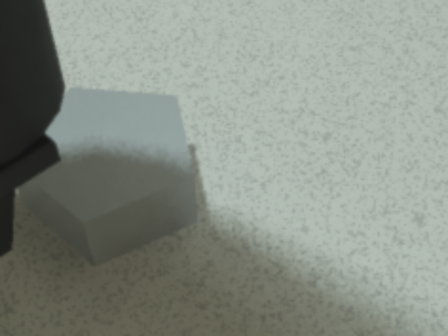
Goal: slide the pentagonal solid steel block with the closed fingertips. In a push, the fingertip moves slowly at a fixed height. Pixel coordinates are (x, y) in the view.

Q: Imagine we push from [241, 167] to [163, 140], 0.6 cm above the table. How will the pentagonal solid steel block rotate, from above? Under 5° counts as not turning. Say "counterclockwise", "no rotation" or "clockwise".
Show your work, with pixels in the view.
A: In the view, it goes mostly left.
The center of mass is at [111, 169]. Projected to the push's height, it's at [114, 179].
The push's line passes above the center of mass.
Pushing left, above the center of mass, turns it counterclockwise.
Answer: counterclockwise
